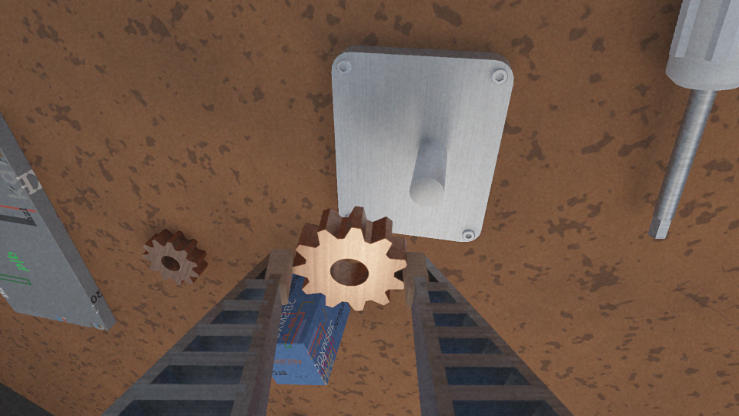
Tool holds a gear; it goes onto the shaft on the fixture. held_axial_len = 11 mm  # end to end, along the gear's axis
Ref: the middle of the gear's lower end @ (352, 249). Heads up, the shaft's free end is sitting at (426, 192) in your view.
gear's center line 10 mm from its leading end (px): (349, 270)
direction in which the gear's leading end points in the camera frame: [0.06, -0.59, 0.80]
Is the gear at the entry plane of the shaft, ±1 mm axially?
no
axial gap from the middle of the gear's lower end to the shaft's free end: 21 mm
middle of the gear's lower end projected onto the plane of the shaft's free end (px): (365, 215)
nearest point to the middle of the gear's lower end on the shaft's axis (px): (421, 227)
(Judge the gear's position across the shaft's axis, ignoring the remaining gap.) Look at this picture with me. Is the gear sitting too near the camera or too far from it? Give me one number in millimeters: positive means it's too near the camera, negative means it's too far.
-17 mm
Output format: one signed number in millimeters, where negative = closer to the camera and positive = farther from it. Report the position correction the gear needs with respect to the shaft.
-17
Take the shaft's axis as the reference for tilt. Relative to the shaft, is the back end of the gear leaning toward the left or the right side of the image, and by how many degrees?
Toward the right side, 8 degrees
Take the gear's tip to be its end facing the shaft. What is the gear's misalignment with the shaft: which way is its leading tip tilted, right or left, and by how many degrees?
Left, 8 degrees
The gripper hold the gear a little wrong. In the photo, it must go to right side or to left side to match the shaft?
Right side
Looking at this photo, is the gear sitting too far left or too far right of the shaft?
It's sitting too far left.
